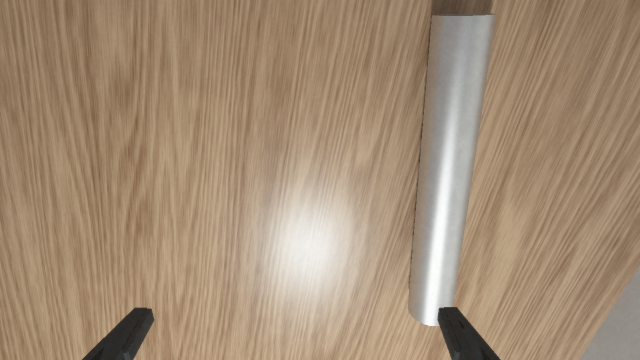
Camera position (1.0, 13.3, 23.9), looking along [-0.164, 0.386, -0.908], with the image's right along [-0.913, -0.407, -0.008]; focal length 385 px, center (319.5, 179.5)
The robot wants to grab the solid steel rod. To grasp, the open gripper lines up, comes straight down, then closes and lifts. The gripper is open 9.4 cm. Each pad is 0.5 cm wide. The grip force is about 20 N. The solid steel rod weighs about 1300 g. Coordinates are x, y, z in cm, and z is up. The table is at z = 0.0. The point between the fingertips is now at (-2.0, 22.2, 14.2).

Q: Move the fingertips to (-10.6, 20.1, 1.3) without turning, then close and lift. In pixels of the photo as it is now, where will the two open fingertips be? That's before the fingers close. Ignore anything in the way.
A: (370, 186) and (515, 185)

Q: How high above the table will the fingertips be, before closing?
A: 1.3 cm

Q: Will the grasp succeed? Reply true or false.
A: true

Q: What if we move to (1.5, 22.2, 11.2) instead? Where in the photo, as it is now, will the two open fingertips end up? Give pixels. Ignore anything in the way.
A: (95, 226) and (337, 225)

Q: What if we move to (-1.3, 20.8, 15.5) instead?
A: (122, 302) and (453, 301)

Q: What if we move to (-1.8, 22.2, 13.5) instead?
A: (155, 297) and (427, 296)
